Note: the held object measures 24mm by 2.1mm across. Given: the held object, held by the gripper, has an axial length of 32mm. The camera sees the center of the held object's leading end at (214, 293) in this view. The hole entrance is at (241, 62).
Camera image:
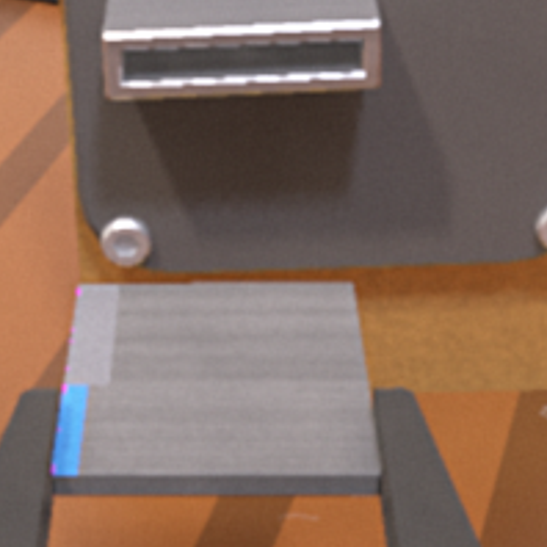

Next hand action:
Swing the held object's back end 2.3 degrees further from the camera, pivoting on its leading end. Move the held object 3 mm to the right and 5 mm nearer to the camera. Then push it straight in.

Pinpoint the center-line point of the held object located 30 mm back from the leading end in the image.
(215, 470)

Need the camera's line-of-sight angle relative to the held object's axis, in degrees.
25.9 degrees

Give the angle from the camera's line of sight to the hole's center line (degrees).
21.3 degrees

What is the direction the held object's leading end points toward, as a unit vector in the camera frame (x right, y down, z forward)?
[0.08, -0.47, 0.88]

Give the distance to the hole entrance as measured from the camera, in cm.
20.0 cm

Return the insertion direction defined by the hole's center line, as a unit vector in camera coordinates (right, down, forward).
[0.08, -0.50, 0.86]

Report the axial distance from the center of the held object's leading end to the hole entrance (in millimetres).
42 mm

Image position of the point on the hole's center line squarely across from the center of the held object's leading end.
(248, 239)

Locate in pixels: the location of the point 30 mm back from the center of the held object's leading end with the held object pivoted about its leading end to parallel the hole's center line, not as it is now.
(215, 484)

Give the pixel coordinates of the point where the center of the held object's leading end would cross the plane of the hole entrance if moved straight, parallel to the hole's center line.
(213, 108)
